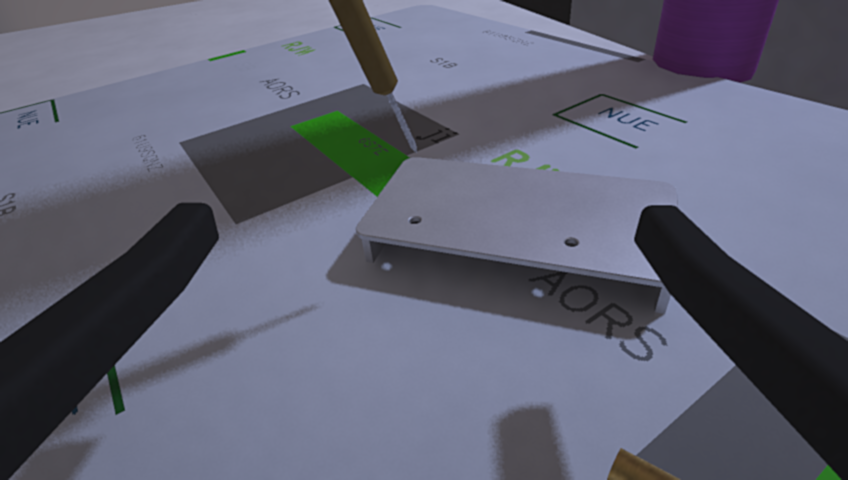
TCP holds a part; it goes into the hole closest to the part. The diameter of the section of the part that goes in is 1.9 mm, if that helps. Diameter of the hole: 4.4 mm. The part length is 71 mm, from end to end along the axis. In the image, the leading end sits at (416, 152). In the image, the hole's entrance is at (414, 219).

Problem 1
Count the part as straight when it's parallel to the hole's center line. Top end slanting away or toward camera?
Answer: toward
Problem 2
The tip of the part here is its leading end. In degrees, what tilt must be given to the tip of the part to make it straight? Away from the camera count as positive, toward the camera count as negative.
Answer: -7°
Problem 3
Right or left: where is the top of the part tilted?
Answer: left
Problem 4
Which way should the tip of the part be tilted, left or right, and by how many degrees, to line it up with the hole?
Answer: Left, 16 degrees
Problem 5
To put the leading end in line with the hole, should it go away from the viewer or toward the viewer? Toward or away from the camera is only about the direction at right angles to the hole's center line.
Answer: Away
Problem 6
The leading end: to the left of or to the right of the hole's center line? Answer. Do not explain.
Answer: Right
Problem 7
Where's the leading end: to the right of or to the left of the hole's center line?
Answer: Right
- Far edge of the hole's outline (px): (414, 216)
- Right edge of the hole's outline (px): (420, 219)
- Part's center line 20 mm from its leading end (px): (392, 100)
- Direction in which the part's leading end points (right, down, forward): [0.35, 0.65, 0.67]
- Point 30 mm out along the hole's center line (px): (406, 145)
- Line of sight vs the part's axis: 56°
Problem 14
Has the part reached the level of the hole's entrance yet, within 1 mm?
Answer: No
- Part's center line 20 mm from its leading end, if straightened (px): (410, 91)
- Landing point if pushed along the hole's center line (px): (423, 227)
